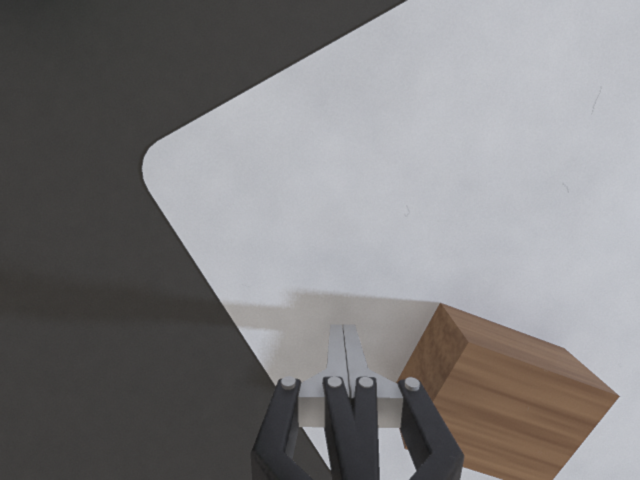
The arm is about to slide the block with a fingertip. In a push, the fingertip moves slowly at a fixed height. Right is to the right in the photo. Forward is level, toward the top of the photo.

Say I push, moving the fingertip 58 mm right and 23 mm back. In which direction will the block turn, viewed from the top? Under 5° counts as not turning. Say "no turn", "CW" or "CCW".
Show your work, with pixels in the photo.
The push goes from (342, 336) to (465, 380).
In the photo, it goes mostly right.
The center of mass is at (490, 394). Projected to the push's height, it's at (484, 386).
The push's line passes through the center of mass.
Pushing right, through the center of mass, slides it with almost no turn.
Answer: no turn
